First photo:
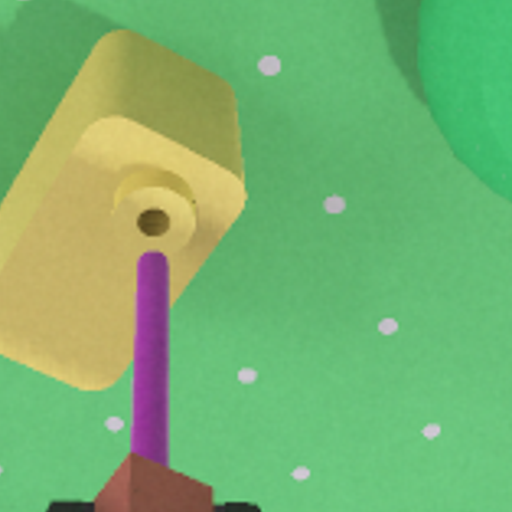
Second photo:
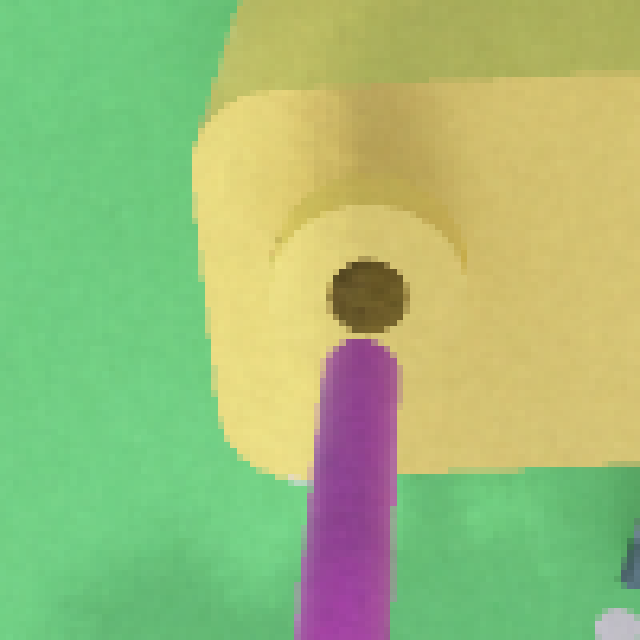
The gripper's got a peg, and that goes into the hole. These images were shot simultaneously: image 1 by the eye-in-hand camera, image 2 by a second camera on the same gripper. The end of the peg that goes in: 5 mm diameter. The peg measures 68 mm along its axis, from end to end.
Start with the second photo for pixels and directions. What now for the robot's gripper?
It's lined up and straight, so slide it straight in.
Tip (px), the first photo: [153, 263]
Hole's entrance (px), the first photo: [153, 222]
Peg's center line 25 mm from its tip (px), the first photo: [151, 361]
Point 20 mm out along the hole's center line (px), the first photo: [152, 290]
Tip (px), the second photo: [360, 373]
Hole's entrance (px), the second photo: [368, 297]
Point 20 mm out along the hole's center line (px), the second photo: [360, 417]
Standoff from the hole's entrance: 13.0 mm
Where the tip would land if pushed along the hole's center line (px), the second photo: [365, 298]
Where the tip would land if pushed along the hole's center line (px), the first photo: [154, 221]
